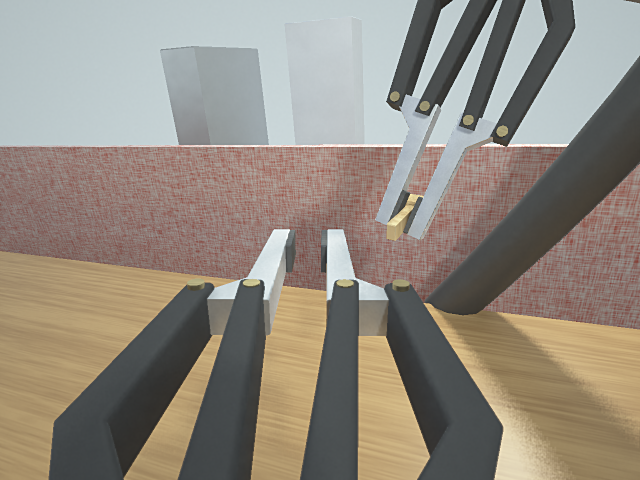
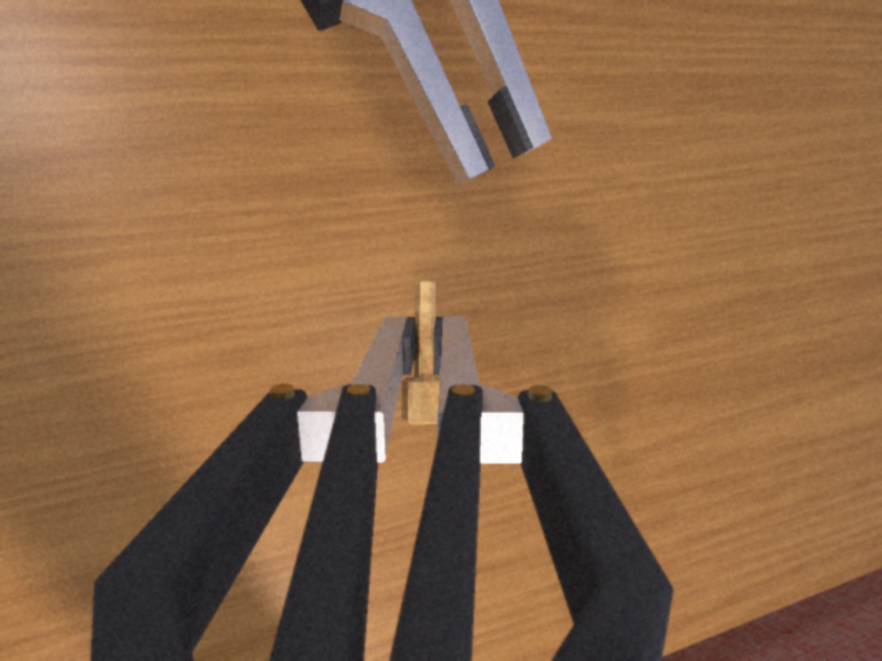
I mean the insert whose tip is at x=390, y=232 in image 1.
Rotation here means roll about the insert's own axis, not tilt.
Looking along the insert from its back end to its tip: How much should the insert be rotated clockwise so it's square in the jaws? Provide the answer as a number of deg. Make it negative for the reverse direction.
-14

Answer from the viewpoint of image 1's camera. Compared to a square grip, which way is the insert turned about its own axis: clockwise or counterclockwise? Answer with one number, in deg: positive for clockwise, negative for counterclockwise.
-14
